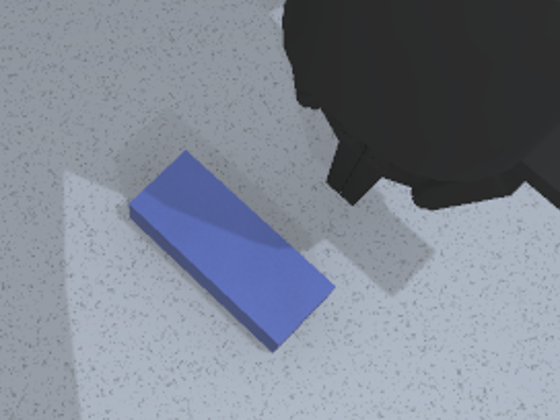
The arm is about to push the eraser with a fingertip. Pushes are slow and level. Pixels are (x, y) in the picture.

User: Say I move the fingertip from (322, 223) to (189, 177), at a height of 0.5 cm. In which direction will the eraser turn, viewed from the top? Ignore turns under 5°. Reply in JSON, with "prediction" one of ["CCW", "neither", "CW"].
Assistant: {"prediction": "CCW"}

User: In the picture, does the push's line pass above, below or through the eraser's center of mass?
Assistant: Above it

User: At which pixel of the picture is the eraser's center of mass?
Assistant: (229, 251)

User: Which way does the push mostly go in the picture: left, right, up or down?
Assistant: left
